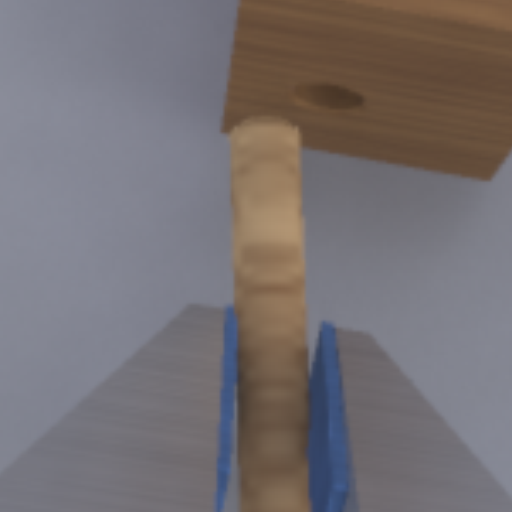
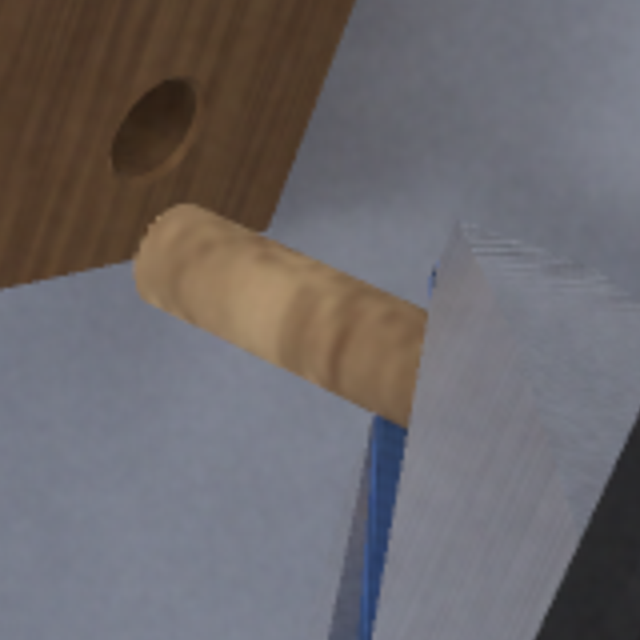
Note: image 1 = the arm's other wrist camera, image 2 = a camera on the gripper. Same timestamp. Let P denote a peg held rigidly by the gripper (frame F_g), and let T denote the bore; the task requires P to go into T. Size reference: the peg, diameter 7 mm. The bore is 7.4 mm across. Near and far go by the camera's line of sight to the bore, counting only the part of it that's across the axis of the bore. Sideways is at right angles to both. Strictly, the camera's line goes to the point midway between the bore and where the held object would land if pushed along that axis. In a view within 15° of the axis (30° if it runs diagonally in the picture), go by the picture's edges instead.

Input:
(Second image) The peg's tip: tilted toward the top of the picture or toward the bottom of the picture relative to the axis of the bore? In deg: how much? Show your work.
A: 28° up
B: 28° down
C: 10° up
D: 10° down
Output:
Tip at (159, 248)
20 mm back along its center line: (404, 363)
If it were straight, that would be at (381, 421)
The difference has a component of 60.6 px toward the top of the picture
At about 16.66 px/mm, that's 60.6 / 16.66 = 3.6 mm
Its rear end leans asin(3.6 / 20) = 10° that way, so its tip points toward the bottom of the picture
Answer: D
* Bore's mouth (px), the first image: (327, 99)
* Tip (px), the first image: (264, 124)
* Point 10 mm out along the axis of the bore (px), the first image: (312, 192)
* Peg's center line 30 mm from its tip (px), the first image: (273, 428)
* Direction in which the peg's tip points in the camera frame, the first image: [-0.03, -0.96, 0.27]
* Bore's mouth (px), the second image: (159, 131)
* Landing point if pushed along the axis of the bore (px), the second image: (114, 213)
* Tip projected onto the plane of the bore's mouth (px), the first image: (271, 83)
